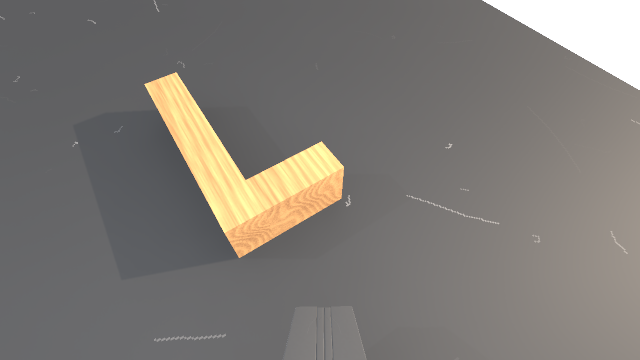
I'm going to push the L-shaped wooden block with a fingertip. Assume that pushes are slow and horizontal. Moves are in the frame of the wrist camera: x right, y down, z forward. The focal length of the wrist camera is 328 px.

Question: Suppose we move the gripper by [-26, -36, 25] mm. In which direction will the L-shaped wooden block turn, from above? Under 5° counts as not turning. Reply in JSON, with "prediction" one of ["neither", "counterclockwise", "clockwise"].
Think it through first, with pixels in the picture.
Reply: The push goes from [324, 338] to [247, 199].
In the picture, it goes mostly up.
The center of mass is at [228, 164]. Projected to the push's height, it's at [224, 156].
The push's line passes through the center of mass.
Pushing up, through the center of mass, slides it with almost no turn.
Answer: {"prediction": "neither"}
